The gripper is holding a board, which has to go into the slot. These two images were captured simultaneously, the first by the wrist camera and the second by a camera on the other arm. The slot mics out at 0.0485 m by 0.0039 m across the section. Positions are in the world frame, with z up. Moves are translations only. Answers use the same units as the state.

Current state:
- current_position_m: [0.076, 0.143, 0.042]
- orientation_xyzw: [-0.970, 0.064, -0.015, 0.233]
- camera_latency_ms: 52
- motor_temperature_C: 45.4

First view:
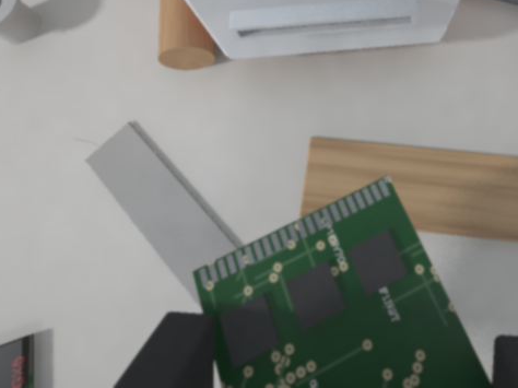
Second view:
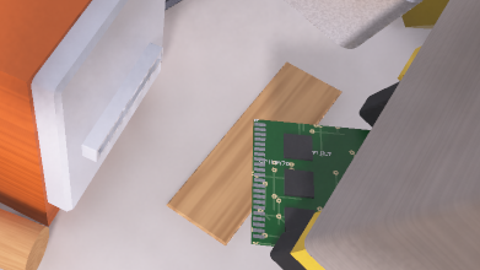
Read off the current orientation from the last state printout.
[-0.970, 0.064, -0.015, 0.233]
